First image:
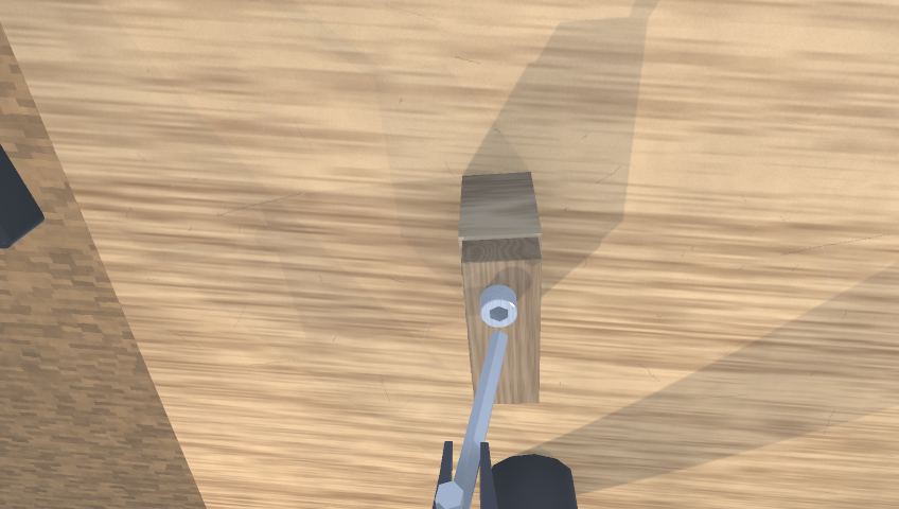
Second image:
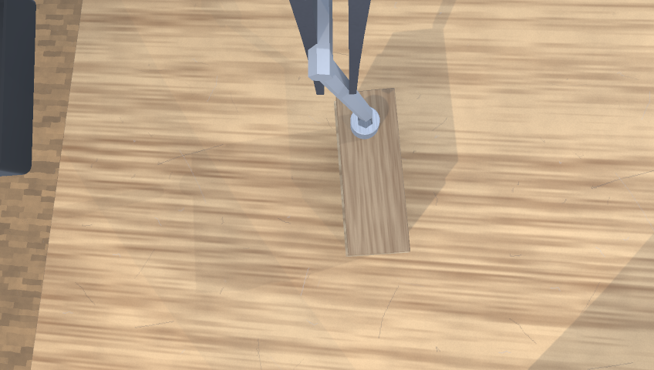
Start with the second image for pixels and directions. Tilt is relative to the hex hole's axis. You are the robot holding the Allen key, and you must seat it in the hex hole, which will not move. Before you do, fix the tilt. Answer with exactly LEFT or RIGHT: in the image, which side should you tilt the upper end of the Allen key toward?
RIGHT

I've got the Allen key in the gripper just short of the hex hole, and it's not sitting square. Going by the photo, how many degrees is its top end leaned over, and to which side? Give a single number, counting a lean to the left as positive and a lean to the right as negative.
11.1°

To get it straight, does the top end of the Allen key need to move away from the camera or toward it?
Away

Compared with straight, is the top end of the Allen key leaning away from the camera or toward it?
Toward
